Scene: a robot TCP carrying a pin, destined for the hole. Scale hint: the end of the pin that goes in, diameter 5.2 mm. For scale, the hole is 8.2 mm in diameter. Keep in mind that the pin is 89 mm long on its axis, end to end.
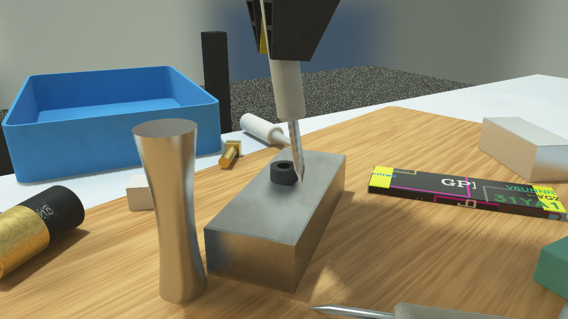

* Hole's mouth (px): (284, 165)
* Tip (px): (301, 183)
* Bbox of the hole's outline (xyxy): [276, 162, 291, 168]
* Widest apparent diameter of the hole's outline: 15 px
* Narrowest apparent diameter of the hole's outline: 6 px
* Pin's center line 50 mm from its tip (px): (287, 81)
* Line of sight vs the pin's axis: 73 degrees
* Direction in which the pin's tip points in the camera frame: [0.15, 0.96, 0.22]
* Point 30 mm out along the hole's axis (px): (284, 113)
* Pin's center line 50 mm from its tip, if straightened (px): (303, 82)
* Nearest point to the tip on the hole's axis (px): (284, 163)
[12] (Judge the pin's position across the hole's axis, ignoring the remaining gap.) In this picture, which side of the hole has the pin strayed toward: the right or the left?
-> It has strayed toward the right.
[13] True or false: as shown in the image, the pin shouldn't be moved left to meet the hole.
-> False
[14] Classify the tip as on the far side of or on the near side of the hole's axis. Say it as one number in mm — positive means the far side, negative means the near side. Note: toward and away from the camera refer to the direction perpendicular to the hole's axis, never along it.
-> -25.2
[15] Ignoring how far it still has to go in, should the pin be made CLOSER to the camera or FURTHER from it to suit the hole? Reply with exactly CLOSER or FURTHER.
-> FURTHER
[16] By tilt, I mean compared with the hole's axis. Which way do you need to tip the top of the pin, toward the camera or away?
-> toward
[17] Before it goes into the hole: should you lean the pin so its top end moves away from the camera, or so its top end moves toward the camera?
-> toward
